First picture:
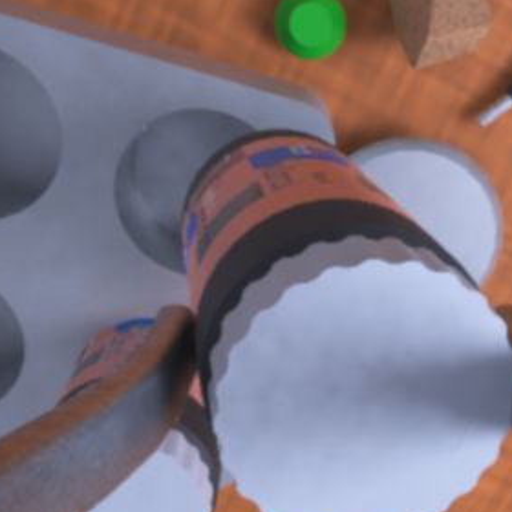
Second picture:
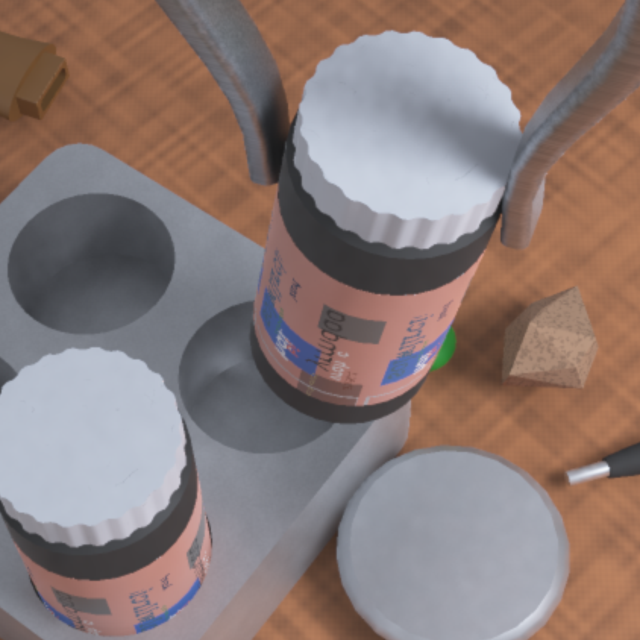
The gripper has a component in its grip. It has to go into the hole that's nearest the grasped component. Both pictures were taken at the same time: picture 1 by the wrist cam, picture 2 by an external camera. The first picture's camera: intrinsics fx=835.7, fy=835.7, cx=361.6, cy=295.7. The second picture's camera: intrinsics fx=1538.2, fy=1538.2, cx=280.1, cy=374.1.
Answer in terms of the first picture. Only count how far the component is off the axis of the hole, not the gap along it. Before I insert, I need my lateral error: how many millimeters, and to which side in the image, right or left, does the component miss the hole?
23.5 mm, right

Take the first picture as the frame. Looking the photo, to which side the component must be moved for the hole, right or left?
Left

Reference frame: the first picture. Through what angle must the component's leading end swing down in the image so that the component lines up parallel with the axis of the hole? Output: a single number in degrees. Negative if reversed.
1

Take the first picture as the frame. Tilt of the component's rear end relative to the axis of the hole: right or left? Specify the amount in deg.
right, 9 degrees

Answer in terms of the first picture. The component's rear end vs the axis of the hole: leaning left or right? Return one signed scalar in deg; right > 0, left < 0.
9
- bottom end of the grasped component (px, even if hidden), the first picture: (277, 222)
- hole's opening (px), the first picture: (202, 195)
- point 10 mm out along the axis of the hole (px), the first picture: (198, 203)
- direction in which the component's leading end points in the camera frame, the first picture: [-0.23, -0.35, 0.91]
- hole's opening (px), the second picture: (266, 374)
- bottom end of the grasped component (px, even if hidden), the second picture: (341, 341)
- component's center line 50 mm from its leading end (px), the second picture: (370, 251)
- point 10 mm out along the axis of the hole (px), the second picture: (264, 357)
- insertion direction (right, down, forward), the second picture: [0.04, 0.48, 0.87]
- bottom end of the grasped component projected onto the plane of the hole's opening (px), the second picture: (341, 397)
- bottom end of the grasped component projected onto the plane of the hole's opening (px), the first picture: (280, 194)
